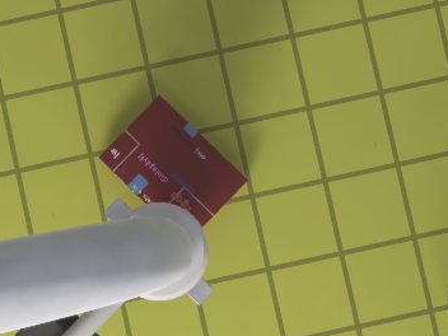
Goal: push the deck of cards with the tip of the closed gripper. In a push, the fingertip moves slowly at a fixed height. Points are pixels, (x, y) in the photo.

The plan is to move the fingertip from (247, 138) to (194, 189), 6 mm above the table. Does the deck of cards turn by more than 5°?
Yes.
